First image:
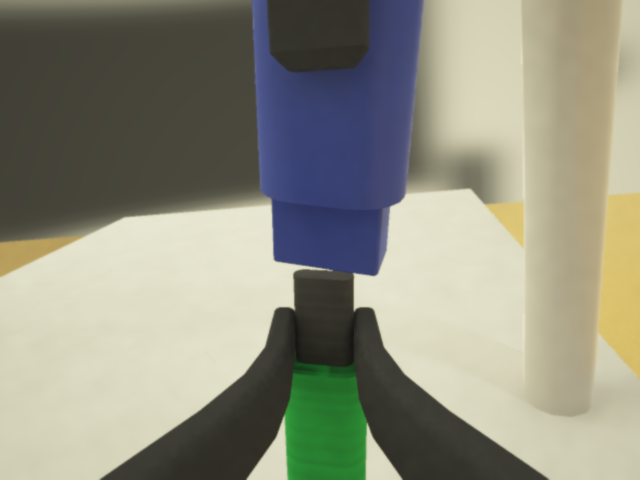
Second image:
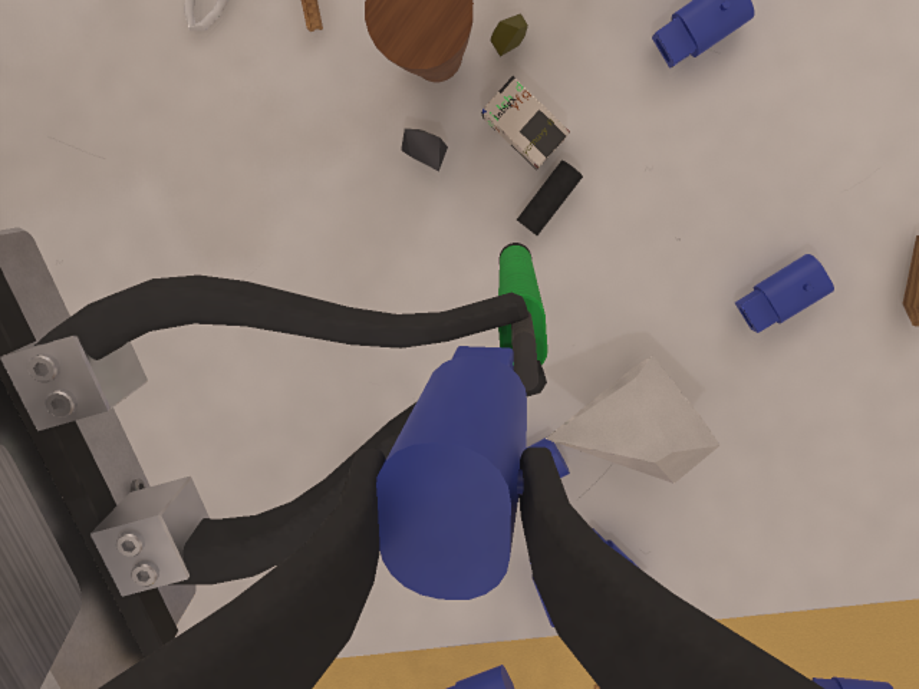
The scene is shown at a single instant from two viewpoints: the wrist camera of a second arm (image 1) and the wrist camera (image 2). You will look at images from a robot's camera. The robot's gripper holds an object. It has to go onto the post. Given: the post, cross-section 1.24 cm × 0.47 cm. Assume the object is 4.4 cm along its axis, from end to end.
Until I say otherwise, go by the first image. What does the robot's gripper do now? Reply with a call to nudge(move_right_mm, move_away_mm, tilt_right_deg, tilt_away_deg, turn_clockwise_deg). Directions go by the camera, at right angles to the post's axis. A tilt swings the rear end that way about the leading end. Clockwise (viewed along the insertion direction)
nudge(-1.5, 8.6, -2, 6, -6)
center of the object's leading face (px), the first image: (331, 256)
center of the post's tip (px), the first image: (323, 274)
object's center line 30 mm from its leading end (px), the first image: (335, 78)
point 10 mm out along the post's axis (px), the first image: (322, 226)
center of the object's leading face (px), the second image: (484, 391)
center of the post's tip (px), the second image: (525, 361)
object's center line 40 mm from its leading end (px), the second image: (447, 509)
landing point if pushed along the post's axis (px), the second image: (485, 379)
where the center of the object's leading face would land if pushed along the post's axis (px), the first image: (331, 292)
